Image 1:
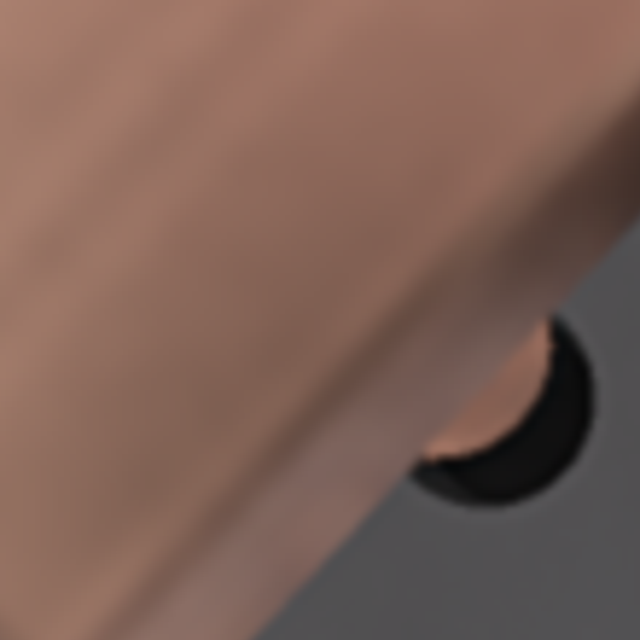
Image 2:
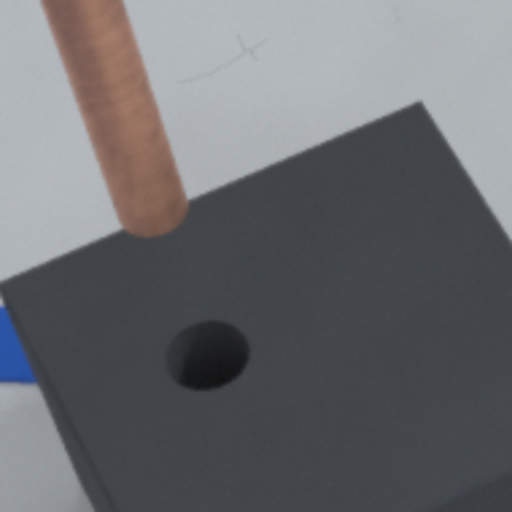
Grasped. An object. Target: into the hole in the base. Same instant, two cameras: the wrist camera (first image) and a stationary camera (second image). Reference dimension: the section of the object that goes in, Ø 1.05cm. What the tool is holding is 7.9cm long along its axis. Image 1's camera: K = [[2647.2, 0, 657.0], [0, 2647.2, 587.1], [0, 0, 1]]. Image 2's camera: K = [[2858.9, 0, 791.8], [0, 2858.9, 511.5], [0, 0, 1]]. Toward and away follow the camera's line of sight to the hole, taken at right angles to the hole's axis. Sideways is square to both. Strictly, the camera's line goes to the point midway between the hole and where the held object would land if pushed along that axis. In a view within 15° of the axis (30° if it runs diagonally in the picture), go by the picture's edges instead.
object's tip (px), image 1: (434,341)
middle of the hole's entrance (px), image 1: (485,398)
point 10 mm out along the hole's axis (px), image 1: (473,390)
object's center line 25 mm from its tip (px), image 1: (378,299)
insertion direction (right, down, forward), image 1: [0.00, -0.03, 1.00]
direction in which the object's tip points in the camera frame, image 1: [0.00, -0.03, 1.00]
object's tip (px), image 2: (152,208)
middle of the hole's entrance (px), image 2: (207,355)
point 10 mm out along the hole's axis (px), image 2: (195,318)
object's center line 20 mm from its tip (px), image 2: (122,120)
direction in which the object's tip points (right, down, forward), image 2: [0.02, 0.53, 0.85]
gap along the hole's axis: 39.0 mm
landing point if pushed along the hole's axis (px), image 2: (203,360)
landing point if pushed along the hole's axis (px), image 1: (489,381)
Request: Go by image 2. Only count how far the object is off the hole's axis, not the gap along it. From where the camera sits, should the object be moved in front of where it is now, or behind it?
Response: behind
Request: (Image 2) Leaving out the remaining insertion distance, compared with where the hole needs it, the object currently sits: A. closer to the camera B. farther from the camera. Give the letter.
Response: A
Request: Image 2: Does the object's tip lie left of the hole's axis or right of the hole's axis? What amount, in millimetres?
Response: 0.8 mm left
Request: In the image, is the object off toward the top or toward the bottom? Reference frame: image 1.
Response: Top
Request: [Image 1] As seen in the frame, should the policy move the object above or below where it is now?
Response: Below
